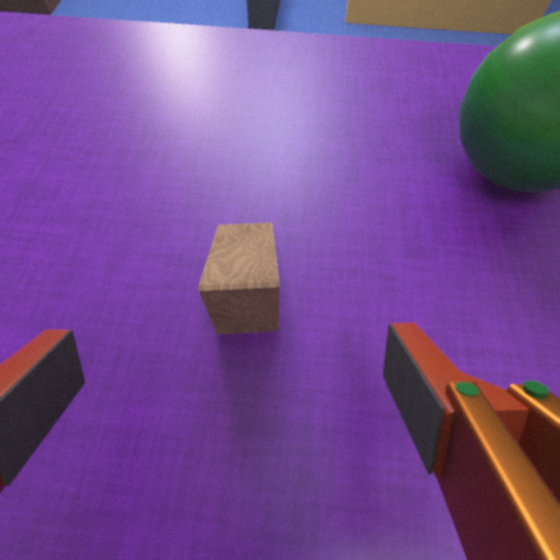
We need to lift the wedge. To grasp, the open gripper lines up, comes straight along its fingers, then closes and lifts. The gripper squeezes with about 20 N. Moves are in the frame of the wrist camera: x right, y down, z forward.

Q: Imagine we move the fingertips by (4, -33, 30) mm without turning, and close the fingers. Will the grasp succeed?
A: Yes

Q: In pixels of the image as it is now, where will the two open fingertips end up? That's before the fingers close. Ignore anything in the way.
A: (131, 256) and (374, 252)
